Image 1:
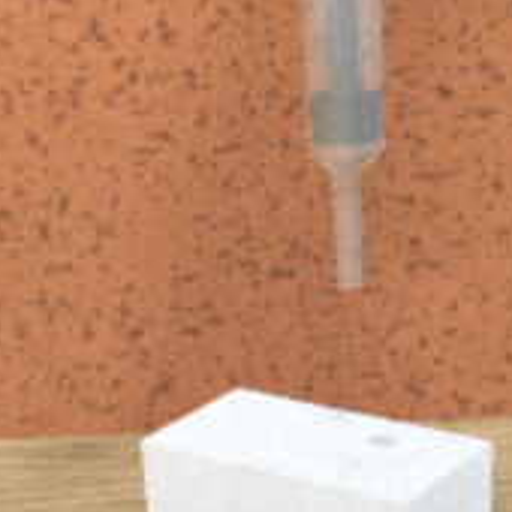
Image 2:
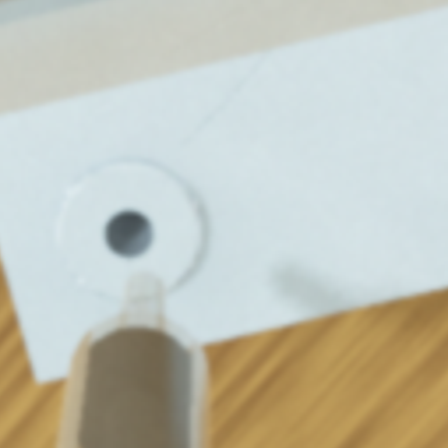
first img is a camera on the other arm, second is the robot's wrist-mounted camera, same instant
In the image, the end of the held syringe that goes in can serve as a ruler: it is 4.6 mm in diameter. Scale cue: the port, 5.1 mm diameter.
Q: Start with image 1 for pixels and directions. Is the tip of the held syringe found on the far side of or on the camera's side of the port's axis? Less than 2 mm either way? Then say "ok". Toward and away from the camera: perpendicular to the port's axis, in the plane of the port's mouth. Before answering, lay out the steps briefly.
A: Image 1: tip at (350, 285), port at (380, 441)
Image 2: tip at (144, 290), port at (129, 234)
Let g be the gap along the axis, d the offset away from image 1's camera, and s the offset to the right in image 1
s ≈ -4.4 mm
In image 1 it looks 24.2 mm out along the axis: 0.93 g + 0.38 d = 24.2
In image 2 it looks 1.7 mm across the axis (right is positive): 0.77 d - 0.64 s = 1.7
Solving: g = 26.6 mm, d = -1.4 mm
Answer: ok
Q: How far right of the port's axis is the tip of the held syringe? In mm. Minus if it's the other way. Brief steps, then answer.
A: Tip at (350, 285), port at (380, 441)
Gap along the axis ≈ 26.7 mm
Pushed straight in, it lands at (354, 445)
Its miss has a component of 26.4 px left
Scale that way ≈ 6.05 px/mm
Offset = 26.4 / 6.05 = 4.4 mm
Answer: -4.4
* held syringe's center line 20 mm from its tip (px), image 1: (346, 155)
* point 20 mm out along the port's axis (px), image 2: (123, 306)
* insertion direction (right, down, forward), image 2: [0.01, -0.23, 0.97]
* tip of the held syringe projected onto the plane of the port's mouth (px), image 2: (149, 194)
